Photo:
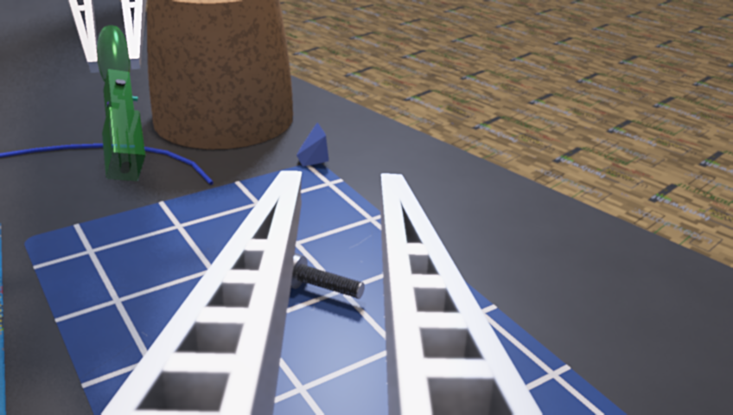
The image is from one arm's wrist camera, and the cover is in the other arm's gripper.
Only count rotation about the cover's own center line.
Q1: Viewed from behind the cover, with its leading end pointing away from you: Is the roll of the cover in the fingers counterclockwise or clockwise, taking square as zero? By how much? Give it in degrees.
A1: Counterclockwise, 18°

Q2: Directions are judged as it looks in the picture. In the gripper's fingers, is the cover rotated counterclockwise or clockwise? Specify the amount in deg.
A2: Clockwise, 18°
